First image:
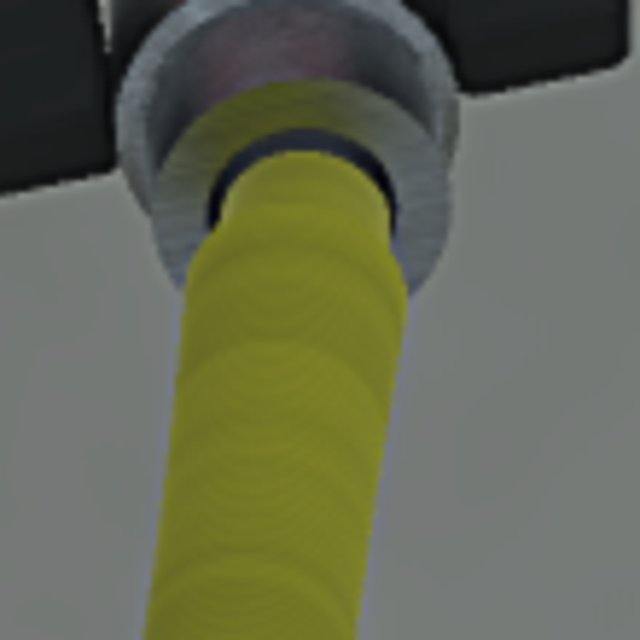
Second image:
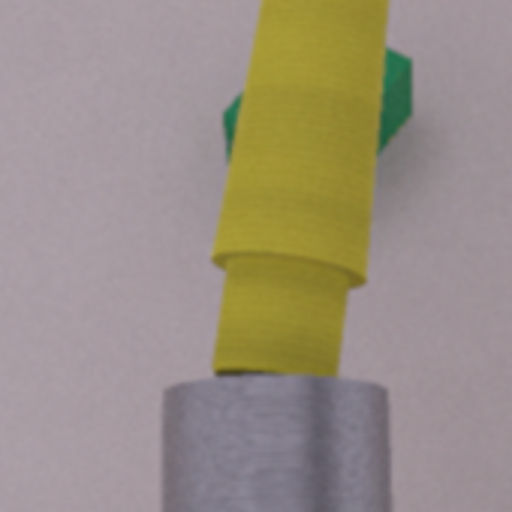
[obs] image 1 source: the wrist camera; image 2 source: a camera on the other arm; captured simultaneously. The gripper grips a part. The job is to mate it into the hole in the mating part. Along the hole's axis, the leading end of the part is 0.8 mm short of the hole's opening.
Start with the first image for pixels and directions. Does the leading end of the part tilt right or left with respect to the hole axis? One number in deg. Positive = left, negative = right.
-9
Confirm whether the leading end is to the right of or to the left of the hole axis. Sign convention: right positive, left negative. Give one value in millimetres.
0
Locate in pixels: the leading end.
[306, 221]
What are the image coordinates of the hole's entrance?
[301, 212]
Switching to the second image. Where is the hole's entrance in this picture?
[275, 393]
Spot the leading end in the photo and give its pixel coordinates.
[273, 382]
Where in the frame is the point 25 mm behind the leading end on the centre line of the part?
[320, 34]
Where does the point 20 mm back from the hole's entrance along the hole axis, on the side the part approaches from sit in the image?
[272, 107]
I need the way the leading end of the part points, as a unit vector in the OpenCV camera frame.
[-0.15, 0.92, -0.36]
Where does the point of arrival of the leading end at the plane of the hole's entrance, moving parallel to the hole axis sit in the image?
[273, 393]
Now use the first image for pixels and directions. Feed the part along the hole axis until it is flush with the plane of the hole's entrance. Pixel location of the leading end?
[305, 214]
